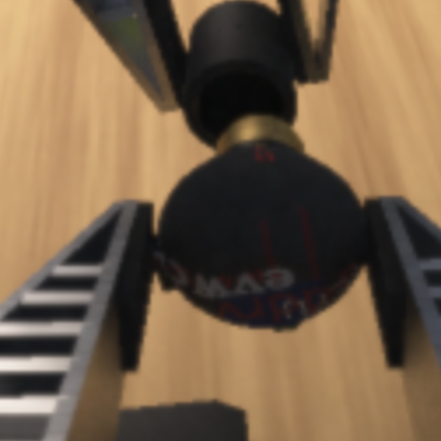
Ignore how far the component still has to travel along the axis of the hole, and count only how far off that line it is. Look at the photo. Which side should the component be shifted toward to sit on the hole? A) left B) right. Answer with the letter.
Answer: A

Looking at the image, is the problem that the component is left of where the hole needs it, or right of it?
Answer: It's right of it.

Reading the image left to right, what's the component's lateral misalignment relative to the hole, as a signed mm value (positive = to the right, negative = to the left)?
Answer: +3.6 mm

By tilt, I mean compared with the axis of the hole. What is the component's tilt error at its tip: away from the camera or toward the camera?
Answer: The tip is off by 6.7° toward the camera.

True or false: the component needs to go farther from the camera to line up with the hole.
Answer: False
